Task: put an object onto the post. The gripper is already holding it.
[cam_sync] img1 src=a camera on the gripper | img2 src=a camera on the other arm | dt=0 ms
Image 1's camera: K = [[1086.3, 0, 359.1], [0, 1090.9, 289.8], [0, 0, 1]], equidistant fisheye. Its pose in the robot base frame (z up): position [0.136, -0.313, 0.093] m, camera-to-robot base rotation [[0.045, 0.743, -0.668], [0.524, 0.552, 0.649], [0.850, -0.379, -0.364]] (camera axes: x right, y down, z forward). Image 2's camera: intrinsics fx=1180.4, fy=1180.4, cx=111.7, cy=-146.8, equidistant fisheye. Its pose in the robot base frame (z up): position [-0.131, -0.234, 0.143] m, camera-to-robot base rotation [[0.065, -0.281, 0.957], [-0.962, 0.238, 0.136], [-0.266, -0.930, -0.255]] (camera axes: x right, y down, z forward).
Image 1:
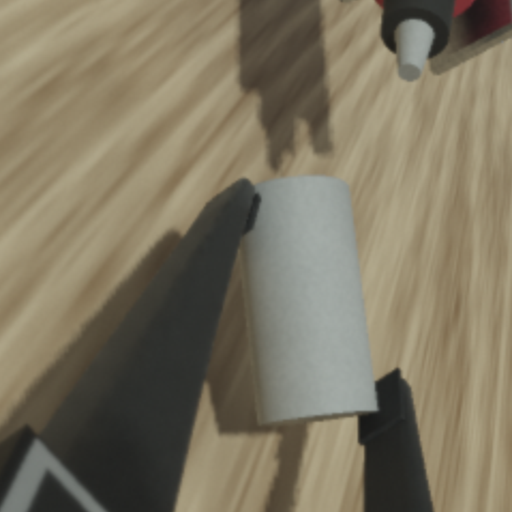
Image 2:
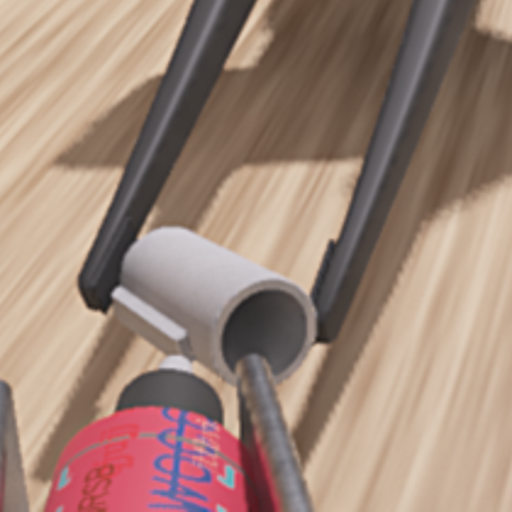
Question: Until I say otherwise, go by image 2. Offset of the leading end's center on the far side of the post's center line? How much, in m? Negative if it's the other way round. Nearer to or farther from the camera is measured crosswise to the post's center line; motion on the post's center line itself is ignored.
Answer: +0.0107

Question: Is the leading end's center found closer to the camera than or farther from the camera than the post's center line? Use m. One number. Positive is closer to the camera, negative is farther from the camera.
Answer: -0.0107

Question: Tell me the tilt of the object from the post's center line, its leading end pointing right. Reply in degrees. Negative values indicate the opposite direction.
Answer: +28

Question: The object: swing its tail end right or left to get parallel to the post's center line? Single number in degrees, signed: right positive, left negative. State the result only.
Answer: +28

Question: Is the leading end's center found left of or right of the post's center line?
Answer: Right

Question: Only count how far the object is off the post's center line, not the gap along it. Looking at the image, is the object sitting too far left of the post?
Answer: No

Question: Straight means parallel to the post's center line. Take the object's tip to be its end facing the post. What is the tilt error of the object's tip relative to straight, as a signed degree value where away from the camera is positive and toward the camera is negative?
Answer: -11°

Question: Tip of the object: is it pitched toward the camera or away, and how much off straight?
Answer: Toward, 11°

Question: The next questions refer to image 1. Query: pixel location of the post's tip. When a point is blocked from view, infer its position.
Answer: (409, 72)

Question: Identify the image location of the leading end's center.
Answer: (291, 192)

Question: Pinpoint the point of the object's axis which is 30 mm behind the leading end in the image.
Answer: (313, 380)

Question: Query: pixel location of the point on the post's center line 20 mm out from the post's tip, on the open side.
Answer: (397, 155)

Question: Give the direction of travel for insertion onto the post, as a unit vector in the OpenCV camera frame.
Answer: [0.12, -0.80, 0.58]

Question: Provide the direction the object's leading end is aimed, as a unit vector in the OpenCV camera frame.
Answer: [-0.13, -0.98, 0.16]

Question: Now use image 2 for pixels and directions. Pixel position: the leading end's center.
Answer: (265, 335)

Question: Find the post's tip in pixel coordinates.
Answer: (175, 370)

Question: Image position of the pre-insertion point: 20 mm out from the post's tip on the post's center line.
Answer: (185, 299)

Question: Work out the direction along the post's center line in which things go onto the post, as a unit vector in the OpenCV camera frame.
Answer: [-0.12, 0.09, -0.99]

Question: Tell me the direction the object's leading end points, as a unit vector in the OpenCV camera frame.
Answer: [0.37, -0.07, -0.93]

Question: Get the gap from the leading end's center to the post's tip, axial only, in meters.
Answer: 0.0301 m

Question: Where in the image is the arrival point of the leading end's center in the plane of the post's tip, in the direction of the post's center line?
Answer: (264, 444)

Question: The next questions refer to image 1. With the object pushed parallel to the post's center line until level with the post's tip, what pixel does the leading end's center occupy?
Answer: (319, 64)

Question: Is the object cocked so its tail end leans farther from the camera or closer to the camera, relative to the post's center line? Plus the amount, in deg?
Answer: Farther, 25°

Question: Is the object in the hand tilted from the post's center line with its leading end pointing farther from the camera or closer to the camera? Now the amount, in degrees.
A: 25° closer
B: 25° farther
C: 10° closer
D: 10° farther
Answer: A
